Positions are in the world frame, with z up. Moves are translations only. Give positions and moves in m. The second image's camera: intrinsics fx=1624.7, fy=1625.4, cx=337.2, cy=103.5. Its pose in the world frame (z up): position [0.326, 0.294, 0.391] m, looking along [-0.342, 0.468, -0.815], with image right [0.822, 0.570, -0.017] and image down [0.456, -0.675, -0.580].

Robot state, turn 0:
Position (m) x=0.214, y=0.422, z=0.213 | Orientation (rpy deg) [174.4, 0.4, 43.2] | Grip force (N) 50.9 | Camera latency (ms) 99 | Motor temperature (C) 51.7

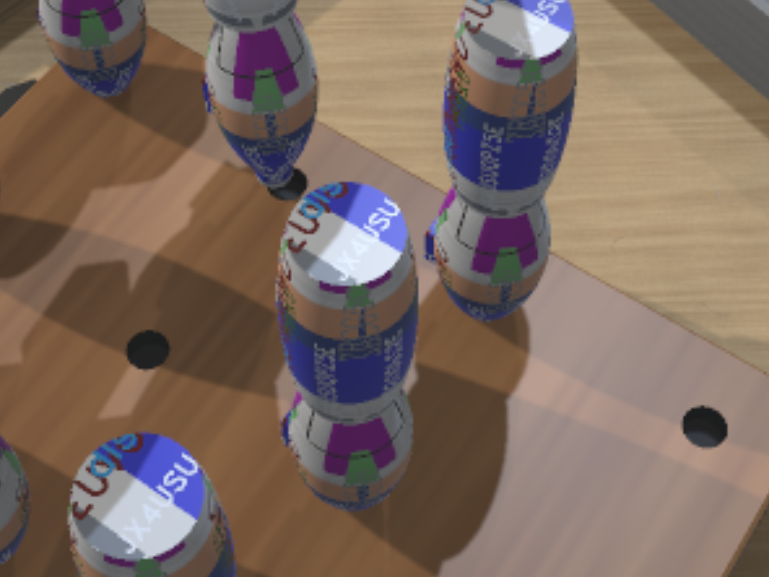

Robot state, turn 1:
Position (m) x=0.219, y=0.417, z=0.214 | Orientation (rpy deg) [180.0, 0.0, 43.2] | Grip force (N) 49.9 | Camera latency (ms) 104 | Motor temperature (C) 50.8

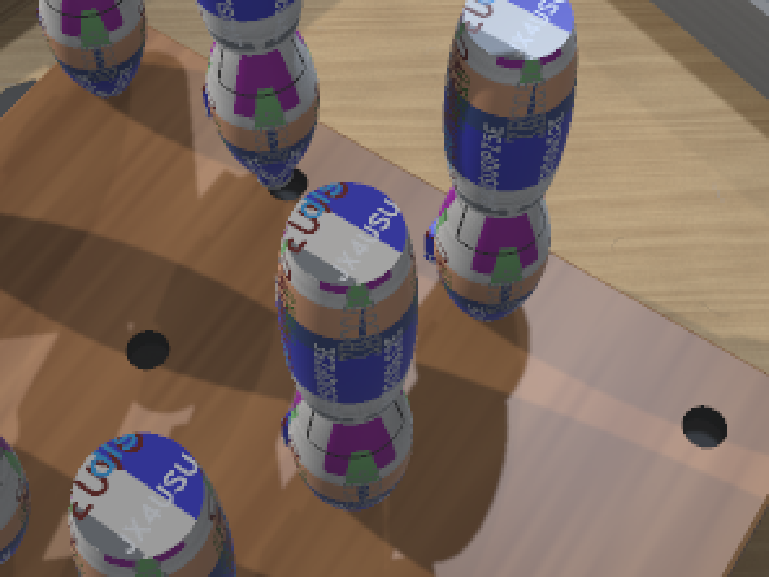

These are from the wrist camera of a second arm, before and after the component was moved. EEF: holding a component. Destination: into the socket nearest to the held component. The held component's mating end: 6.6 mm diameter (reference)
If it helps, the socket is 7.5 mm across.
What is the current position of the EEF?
x=0.219, y=0.417, z=0.214
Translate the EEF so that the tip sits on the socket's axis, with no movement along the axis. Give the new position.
x=0.221, y=0.418, z=0.214
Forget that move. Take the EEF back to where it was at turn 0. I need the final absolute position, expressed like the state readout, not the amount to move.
x=0.214, y=0.422, z=0.213
